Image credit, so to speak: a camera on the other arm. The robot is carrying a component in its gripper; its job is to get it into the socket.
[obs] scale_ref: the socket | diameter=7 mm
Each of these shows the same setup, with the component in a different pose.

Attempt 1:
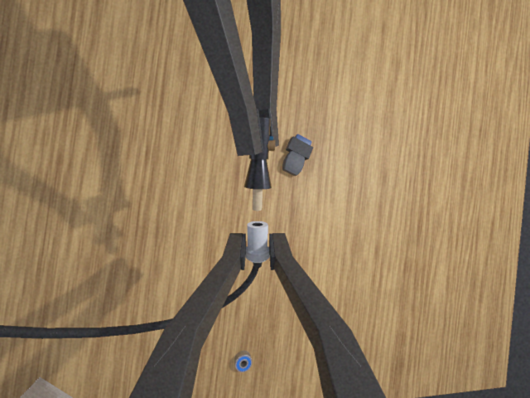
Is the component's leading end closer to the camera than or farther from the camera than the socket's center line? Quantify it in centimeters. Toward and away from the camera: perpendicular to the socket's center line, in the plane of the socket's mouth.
0.13 cm farther

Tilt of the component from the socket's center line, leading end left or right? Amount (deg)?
2 deg left

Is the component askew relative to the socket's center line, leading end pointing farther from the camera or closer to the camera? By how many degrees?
1 deg farther

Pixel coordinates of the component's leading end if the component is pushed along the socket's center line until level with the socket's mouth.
(256, 223)

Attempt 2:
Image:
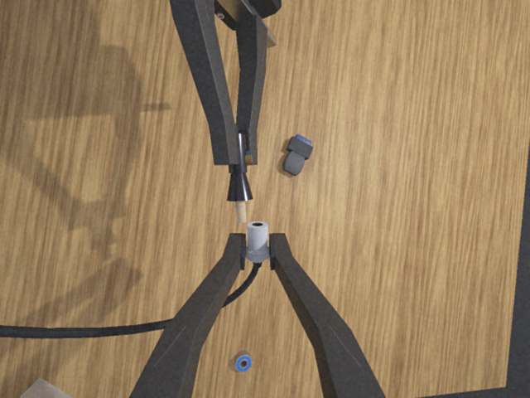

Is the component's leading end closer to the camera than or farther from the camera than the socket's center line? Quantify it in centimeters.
0.20 cm farther

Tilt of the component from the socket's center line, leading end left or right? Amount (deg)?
3 deg right

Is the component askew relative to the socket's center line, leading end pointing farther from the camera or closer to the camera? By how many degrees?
7 deg closer

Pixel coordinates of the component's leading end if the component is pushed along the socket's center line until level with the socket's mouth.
(241, 223)

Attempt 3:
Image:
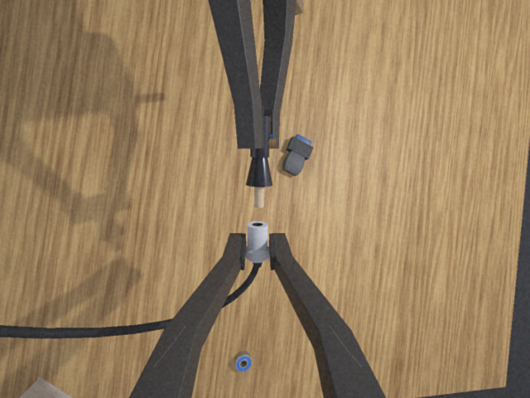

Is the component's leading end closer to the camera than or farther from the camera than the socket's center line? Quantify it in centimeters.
0.39 cm farther

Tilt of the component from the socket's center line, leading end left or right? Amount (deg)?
1 deg left

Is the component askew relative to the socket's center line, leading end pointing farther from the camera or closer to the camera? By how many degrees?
2 deg farther

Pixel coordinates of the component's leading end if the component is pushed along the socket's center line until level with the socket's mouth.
(258, 222)

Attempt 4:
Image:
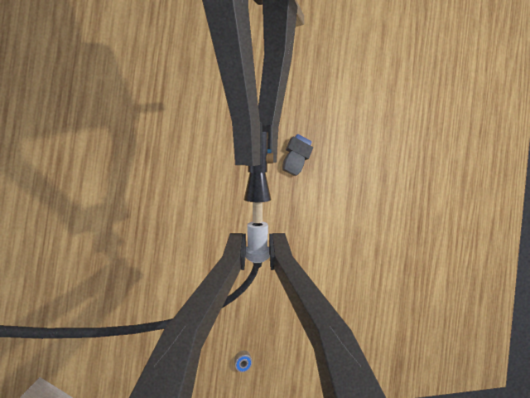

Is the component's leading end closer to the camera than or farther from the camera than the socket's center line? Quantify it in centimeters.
0.00 cm

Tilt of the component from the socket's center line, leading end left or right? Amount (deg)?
0 deg

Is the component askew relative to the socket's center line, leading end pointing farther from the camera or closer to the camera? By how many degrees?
0 deg

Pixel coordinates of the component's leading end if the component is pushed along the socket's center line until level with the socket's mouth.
(257, 224)

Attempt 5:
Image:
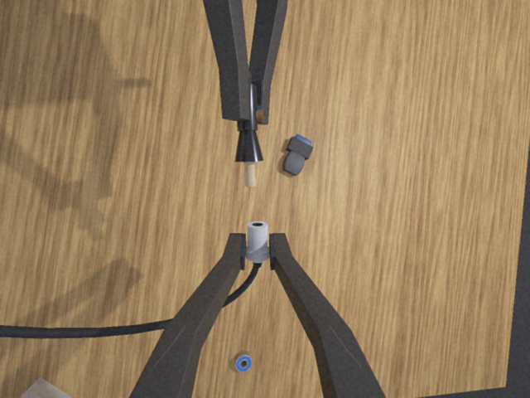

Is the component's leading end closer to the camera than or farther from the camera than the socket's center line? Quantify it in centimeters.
0.22 cm closer

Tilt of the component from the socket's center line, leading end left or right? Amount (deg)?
2 deg right

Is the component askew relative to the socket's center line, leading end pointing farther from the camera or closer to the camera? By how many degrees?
1 deg closer

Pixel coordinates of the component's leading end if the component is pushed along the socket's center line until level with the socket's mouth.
(250, 225)

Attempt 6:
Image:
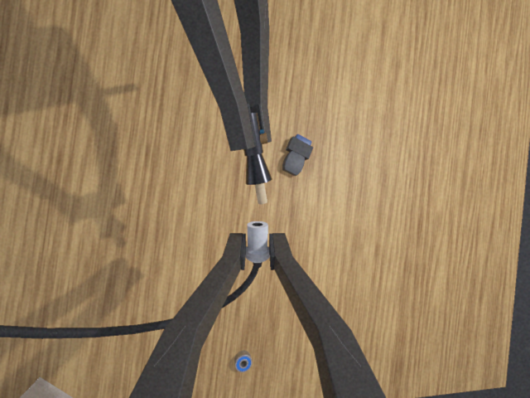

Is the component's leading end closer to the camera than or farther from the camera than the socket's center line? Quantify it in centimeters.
0.65 cm farther

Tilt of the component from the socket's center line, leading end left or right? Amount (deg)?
10 deg right

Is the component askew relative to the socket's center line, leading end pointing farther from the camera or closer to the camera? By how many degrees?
4 deg farther

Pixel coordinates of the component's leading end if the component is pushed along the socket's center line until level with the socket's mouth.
(262, 221)

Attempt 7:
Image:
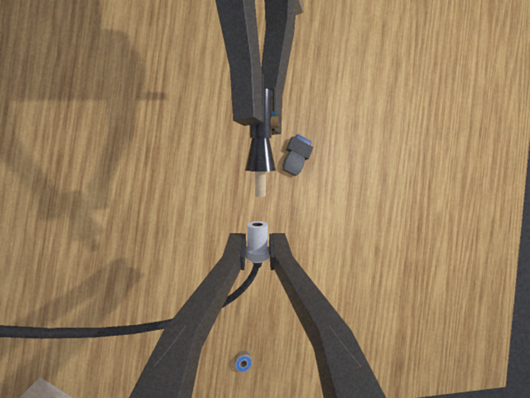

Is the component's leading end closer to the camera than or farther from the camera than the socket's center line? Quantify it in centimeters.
1.04 cm closer

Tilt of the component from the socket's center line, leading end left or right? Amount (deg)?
0 deg

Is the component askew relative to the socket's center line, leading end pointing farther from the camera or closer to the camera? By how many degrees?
0 deg

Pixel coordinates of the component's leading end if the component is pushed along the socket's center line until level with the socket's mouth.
(260, 230)

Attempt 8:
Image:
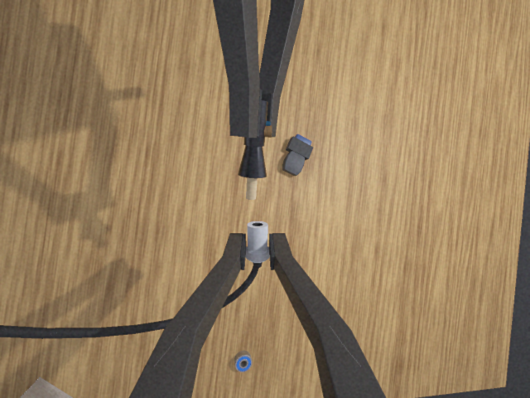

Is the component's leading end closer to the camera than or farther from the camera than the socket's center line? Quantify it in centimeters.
0.16 cm closer

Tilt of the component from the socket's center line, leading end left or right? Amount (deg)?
4 deg left

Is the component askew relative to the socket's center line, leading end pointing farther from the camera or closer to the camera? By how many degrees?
6 deg farther

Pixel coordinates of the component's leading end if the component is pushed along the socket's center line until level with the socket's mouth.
(251, 225)
